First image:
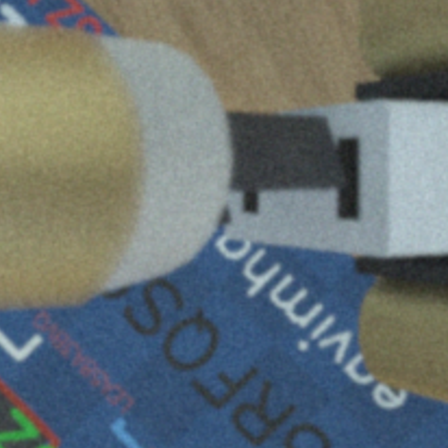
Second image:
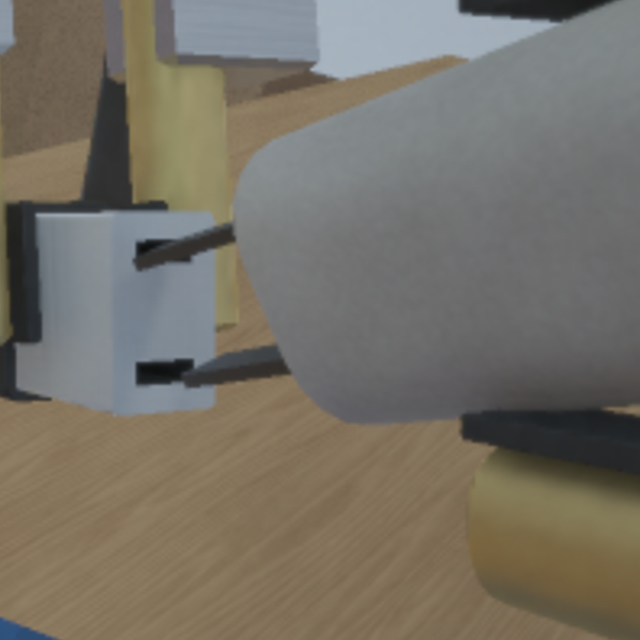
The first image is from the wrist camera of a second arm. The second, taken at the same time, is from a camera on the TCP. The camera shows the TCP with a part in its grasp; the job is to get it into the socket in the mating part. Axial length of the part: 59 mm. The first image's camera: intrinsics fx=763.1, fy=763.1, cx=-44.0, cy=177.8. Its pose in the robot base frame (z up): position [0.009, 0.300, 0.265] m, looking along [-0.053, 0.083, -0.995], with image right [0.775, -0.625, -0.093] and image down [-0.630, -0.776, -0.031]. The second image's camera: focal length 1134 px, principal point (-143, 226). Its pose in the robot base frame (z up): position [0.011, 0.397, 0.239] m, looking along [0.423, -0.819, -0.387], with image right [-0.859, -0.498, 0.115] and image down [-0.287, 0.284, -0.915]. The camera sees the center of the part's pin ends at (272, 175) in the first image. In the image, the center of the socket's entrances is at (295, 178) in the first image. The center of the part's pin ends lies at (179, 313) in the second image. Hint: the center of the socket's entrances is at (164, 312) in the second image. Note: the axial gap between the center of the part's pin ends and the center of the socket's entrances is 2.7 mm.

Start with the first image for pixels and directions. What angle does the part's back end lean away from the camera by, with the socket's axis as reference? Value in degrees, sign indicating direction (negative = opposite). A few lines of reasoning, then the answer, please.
If it were straight, the part would be seen about 49° from end-on
It's seen about 37° from end-on
Its back end leans 49 - 37 = 12° toward the camera, so its tip points away from the camera
Final answer: -12
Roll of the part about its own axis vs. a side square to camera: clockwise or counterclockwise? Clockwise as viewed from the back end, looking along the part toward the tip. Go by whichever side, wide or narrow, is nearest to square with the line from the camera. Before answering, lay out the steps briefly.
Across its tip, its midline runs from (263, 144) to (281, 207)
Square to the camera, that would run from (272, 142) to (272, 208)
So it's rolled about 18° counterclockwise
Final answer: Counterclockwise
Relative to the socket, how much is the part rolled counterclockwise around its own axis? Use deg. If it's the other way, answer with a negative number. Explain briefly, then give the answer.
Across its tip, its midline runs from (263, 144) to (281, 207)
Matched to the socket, that would run from (272, 142) to (272, 208)
So it's rolled about 18° counterclockwise
Final answer: +18
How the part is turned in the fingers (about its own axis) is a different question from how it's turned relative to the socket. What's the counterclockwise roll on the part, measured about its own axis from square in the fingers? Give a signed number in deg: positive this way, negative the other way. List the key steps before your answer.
Across its tip, its midline runs from (263, 144) to (281, 207)
Square in the fingers, that would run from (272, 142) to (272, 208)
So it's rolled about 18° counterclockwise
Final answer: +18
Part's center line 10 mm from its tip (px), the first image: (199, 175)
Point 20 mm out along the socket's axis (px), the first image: (111, 178)
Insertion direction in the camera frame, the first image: [0.95, 0.00, 0.31]
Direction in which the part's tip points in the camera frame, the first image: [0.86, -0.01, 0.51]
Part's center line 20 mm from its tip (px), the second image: (323, 279)
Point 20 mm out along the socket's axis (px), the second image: (306, 328)
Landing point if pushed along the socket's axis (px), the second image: (162, 311)
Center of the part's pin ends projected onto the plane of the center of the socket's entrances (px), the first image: (295, 175)
